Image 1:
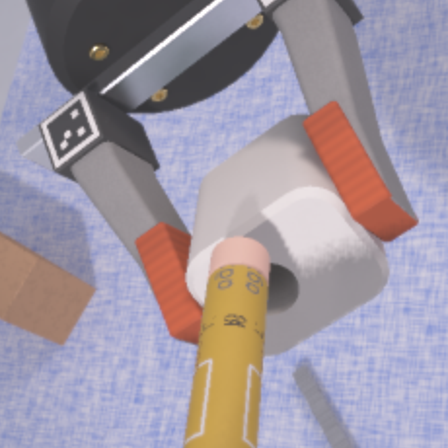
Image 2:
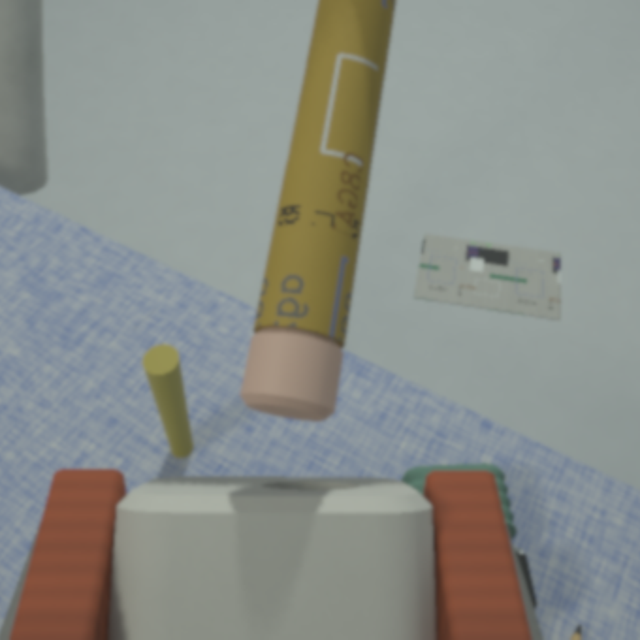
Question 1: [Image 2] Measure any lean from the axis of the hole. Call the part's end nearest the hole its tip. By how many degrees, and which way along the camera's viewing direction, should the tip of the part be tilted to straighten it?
8° away from the camera

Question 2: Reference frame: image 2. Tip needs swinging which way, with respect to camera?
Away from the camera.

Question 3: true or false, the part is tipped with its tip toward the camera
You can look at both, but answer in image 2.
true

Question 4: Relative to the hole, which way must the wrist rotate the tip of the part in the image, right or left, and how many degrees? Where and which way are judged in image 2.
Right, 9 degrees

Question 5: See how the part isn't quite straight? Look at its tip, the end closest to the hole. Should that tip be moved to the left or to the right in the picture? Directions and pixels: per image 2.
Right

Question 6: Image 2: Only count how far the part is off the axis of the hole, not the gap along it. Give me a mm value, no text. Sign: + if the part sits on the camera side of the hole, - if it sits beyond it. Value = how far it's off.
14.4

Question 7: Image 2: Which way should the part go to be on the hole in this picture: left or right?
right
